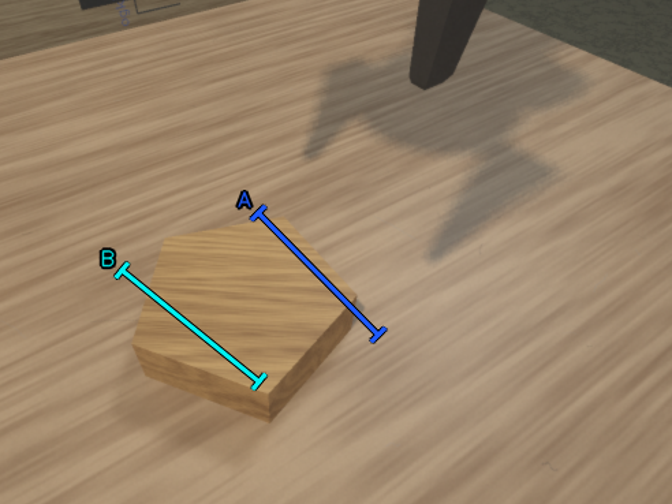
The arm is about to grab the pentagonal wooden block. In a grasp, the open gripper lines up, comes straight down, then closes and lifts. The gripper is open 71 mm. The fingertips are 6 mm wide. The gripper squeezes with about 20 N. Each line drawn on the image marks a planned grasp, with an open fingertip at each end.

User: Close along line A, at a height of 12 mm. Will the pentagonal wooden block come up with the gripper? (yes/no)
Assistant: yes
